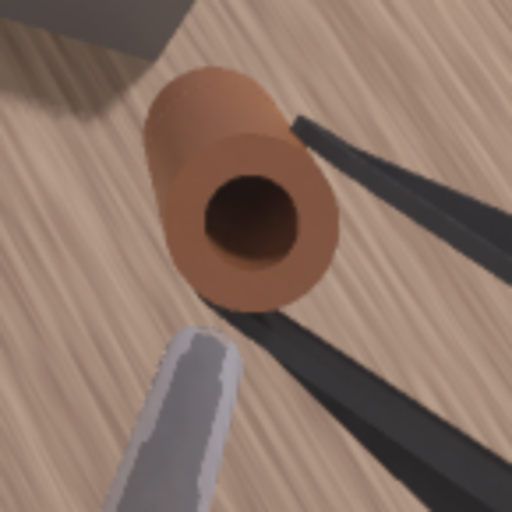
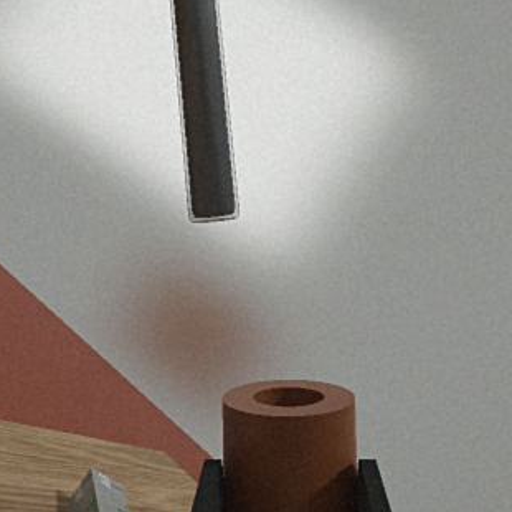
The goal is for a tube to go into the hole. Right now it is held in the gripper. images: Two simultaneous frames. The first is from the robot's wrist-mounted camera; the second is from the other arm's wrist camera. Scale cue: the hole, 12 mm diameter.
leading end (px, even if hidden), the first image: (202, 364)
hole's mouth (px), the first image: (251, 222)
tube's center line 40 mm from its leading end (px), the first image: (162, 493)
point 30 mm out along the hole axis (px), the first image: (278, 283)
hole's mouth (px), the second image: (288, 396)
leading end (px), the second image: (214, 220)
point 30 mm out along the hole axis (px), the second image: (285, 216)
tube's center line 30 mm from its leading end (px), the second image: (199, 54)
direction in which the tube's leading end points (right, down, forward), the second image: [0.10, 0.97, -0.23]
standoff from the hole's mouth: 29.3 mm
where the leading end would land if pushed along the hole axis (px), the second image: (216, 394)
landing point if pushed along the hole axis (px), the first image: (185, 295)

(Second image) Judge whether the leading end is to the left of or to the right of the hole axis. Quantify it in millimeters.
left, 12.2 mm

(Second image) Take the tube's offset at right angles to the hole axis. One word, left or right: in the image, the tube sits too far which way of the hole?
left

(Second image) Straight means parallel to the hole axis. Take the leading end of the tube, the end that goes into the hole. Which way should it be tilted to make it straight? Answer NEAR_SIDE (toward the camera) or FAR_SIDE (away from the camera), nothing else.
FAR_SIDE

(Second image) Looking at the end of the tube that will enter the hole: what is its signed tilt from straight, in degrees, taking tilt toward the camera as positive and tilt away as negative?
8.2°

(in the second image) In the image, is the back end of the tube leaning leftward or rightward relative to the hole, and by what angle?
Leftward, 5.0°

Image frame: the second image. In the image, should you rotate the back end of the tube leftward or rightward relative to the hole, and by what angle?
Rightward, 5.0°

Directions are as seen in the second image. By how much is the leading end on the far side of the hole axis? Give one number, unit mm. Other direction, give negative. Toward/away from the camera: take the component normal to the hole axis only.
2.4

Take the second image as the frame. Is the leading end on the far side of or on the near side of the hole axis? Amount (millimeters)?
far side, 2.4 mm

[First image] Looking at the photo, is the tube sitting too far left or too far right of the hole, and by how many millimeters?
Too far left, 8.4 mm

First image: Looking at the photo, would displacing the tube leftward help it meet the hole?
No

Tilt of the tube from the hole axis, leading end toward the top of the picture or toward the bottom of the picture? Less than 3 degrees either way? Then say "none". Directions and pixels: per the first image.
none

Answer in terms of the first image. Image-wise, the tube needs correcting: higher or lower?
Higher

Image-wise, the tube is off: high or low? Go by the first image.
Low
